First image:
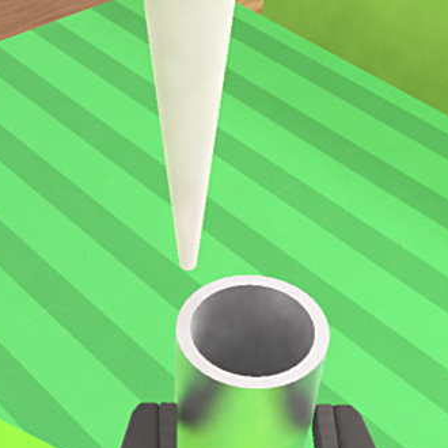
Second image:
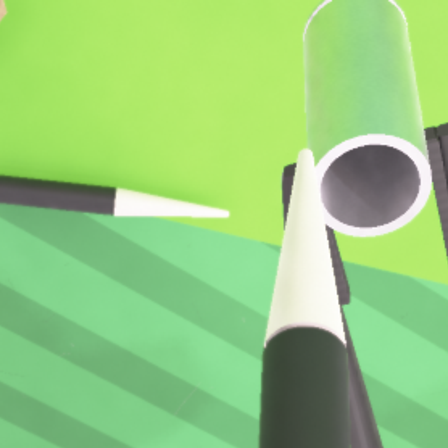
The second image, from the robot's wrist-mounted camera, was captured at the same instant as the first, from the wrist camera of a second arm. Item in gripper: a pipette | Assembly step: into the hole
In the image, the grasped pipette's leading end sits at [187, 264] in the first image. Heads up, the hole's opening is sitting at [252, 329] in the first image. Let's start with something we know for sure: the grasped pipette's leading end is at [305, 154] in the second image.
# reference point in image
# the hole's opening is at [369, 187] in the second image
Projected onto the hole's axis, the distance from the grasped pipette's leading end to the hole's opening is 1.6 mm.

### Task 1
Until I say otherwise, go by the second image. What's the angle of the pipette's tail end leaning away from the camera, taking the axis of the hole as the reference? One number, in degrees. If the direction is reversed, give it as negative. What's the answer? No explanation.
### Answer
0
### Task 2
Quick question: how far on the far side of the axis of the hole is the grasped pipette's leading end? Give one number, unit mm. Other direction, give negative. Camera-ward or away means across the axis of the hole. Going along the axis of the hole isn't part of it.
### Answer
-8.8
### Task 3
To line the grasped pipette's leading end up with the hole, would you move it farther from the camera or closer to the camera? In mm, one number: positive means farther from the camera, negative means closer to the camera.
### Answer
8.8
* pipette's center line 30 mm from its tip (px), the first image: [188, 65]
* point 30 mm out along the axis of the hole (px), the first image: [276, 135]
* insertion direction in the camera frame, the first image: [0.01, 0.61, 0.79]
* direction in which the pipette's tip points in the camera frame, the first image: [0.04, 0.61, 0.79]
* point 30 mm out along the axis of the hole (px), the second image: [382, 307]
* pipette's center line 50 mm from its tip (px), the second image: [304, 374]
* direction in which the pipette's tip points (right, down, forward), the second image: [0.10, -0.76, 0.64]
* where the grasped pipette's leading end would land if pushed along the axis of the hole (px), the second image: [305, 149]
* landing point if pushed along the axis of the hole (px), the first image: [187, 273]
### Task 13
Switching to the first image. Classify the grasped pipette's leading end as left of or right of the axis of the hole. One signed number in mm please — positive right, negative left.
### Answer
-9.2
